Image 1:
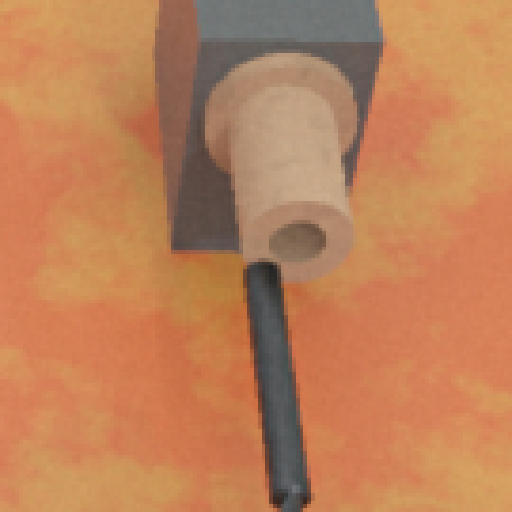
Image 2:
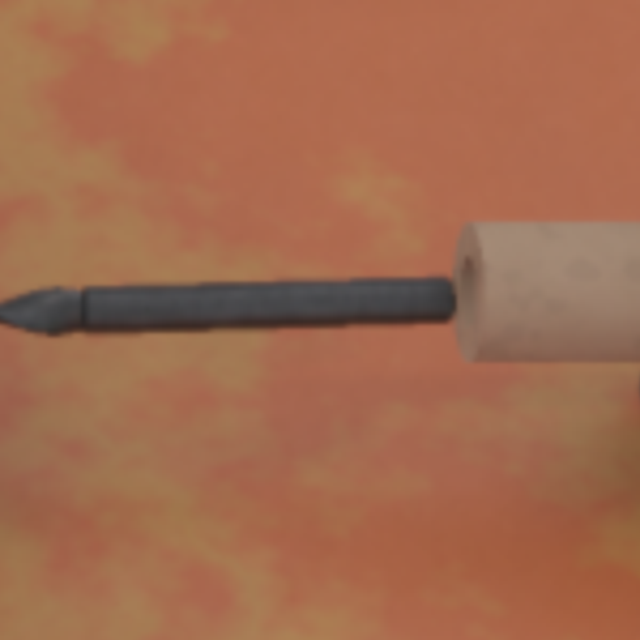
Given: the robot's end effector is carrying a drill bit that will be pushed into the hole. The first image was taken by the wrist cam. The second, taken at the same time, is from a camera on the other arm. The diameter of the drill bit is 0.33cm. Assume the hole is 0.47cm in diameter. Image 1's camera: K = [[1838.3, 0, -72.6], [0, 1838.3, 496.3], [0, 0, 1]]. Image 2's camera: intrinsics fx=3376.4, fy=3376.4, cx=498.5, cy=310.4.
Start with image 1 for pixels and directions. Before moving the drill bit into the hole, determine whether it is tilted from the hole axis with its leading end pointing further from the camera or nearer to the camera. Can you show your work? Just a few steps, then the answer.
Leading end at [261, 270]
20 mm back along its center line: [285, 454]
If it were straight, that would be at [283, 449]
The difference has a component of 4.7 px further from the camera
At about 8.28 px/mm, that's 4.7 / 8.28 = 0.6 mm
Its back end leans asin(0.6 / 20) = 2° that way, so its leading end points nearer to the camera
Answer: nearer
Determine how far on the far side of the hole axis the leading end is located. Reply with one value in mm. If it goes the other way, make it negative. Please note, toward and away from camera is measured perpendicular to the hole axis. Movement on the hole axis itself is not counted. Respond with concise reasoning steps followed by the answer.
Image 1: leading end at [261, 270], hole at [297, 242]
Image 2: leading end at [451, 299], hole at [468, 292]
Let g be the gap along the axis, d the offset away from image 1's camera, and s the offset to the right in image 1
s ≈ -3.3 mm
In image 1 it looks 1.8 mm out along the axis: 0.69 g + 0.72 d + 0.01 s = 1.8
In image 2 it looks 1.1 mm out along the axis: 0.97 g + 0.11 d - 0.2 s = 1.1
Solving: g = 0.2 mm, d = 2.4 mm
Answer: 2.4
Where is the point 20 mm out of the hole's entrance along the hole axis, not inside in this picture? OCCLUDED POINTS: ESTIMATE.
[323, 422]
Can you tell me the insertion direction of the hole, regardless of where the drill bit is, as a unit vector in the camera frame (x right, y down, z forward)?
[0.03, -0.77, 0.63]
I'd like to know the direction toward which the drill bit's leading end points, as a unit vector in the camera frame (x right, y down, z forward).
[0.02, -0.79, 0.61]
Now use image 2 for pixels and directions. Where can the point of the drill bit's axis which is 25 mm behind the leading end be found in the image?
[77, 310]
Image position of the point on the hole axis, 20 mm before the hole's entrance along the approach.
[166, 293]
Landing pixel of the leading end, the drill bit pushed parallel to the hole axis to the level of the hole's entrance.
[454, 299]
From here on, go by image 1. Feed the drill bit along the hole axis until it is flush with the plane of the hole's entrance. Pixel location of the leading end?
[261, 269]
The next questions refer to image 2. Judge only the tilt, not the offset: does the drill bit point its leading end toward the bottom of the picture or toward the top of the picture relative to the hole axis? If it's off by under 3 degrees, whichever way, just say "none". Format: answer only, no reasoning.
none
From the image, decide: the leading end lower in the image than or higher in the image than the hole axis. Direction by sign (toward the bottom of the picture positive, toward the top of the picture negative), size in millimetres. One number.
0.5
